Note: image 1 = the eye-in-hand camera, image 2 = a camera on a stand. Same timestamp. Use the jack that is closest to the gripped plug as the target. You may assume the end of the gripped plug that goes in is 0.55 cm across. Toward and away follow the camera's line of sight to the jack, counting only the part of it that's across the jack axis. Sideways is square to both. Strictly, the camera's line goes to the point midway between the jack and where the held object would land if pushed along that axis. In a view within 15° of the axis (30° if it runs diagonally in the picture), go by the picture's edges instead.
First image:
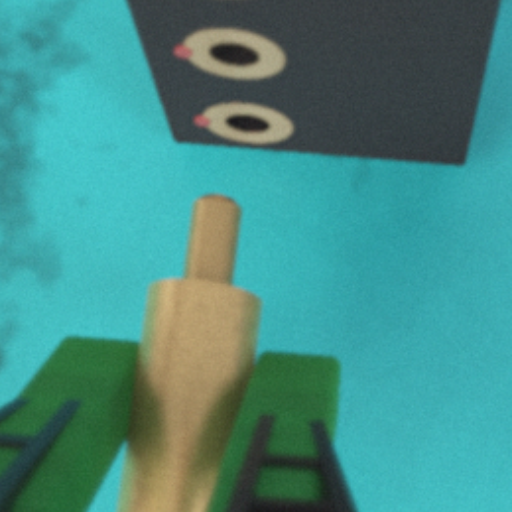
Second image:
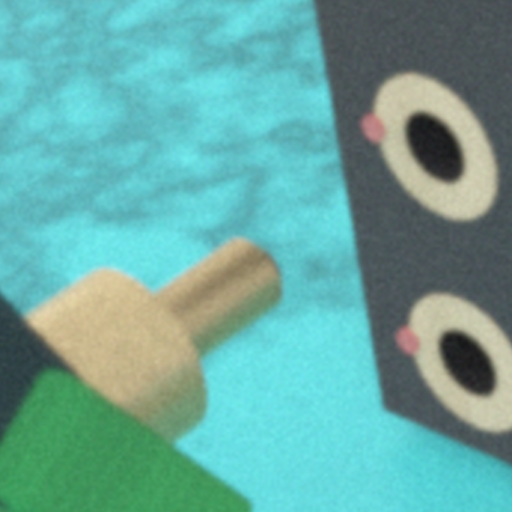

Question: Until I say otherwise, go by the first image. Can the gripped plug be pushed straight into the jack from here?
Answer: Yes. It's lined up and straight, so push it straight in.
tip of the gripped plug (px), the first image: (218, 200)
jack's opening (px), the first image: (234, 54)
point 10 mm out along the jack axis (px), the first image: (225, 136)
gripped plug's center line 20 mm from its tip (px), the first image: (195, 376)
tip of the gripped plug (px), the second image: (262, 267)
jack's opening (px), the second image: (435, 147)
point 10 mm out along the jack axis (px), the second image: (338, 213)
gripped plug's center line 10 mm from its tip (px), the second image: (153, 343)
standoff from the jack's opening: 17.6 mm
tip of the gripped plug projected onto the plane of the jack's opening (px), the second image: (435, 148)
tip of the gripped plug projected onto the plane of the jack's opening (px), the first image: (234, 55)
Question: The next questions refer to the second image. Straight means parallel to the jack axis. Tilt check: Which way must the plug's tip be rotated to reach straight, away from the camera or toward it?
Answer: The tip must be rotated 2.2° away from the camera.
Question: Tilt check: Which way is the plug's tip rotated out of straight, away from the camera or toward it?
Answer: The tip is rotated 2.2° toward the camera.
